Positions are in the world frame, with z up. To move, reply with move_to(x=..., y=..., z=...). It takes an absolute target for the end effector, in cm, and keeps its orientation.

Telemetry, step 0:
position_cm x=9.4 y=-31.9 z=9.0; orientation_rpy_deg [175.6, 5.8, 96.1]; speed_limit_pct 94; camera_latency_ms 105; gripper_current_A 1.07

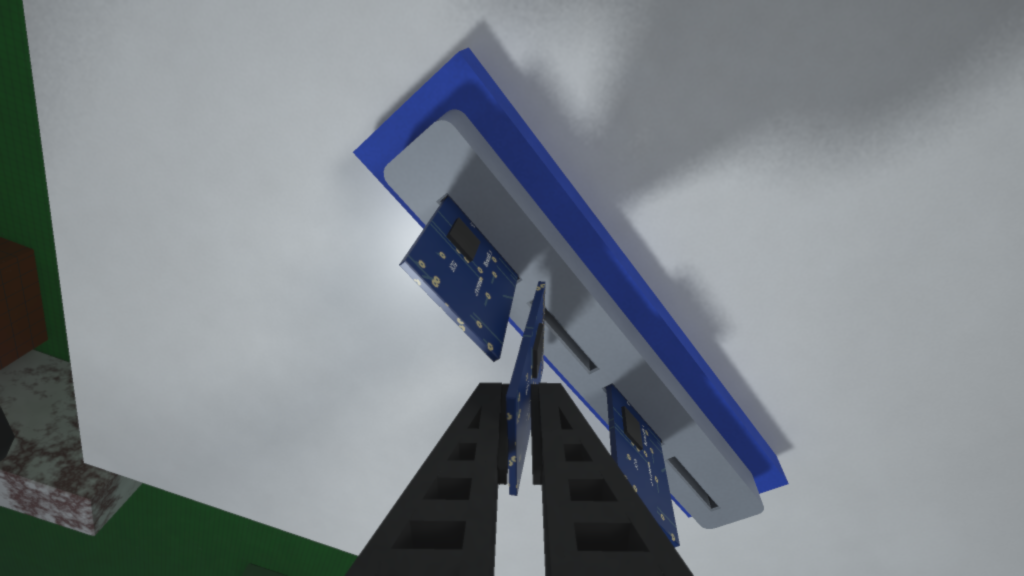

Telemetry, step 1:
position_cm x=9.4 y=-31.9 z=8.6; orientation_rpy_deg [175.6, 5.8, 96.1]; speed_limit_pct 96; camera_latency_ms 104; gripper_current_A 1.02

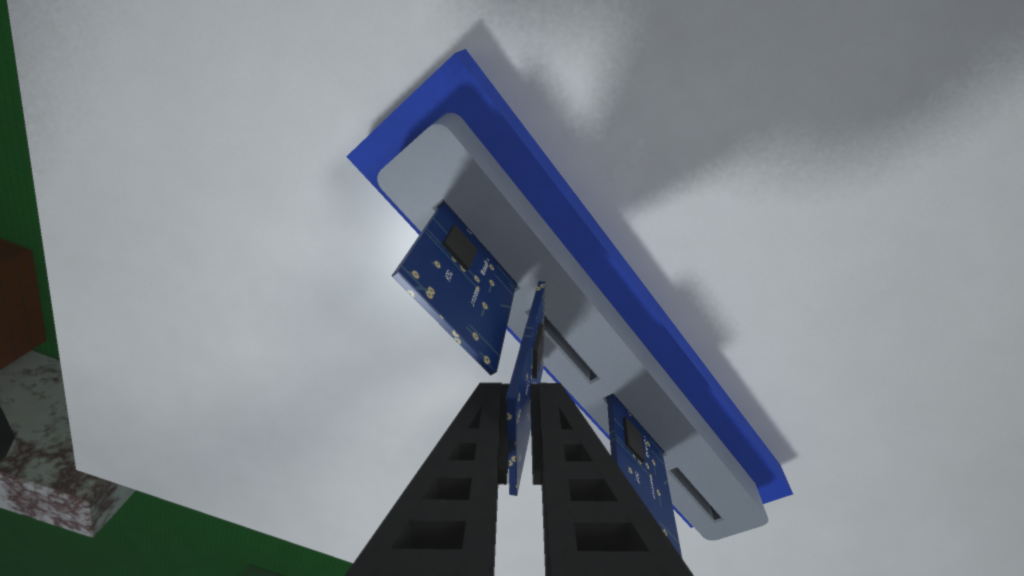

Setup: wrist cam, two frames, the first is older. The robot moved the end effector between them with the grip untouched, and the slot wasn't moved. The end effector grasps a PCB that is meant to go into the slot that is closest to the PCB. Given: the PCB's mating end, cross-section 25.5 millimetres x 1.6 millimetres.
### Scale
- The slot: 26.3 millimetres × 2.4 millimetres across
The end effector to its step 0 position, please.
move_to(x=9.4, y=-31.9, z=9.0)
